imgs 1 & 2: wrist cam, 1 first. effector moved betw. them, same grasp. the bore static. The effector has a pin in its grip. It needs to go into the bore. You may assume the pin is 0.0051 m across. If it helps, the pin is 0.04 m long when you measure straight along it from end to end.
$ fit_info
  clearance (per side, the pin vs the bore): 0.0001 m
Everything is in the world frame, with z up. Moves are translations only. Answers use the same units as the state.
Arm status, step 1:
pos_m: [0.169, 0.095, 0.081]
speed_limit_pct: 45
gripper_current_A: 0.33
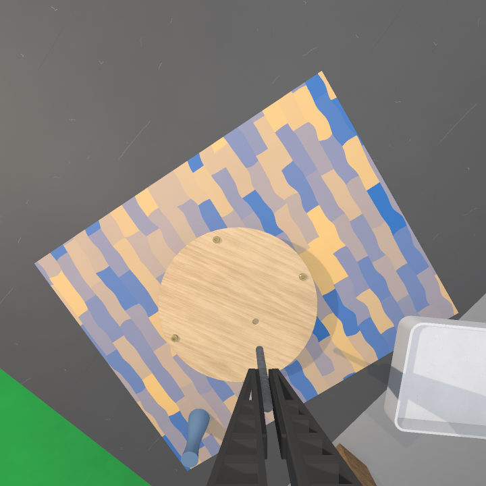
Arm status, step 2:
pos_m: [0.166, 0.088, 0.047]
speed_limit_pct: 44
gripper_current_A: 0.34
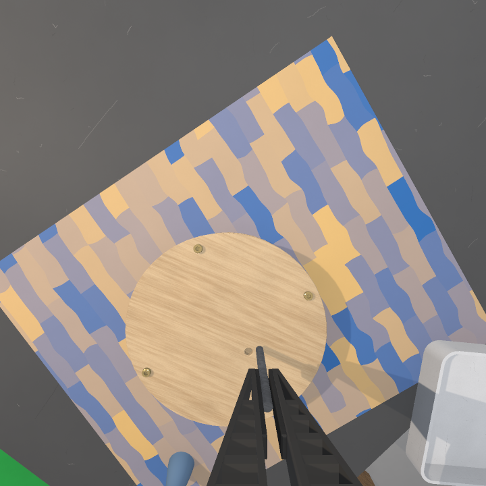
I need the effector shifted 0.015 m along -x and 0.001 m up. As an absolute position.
[0.151, 0.088, 0.048]
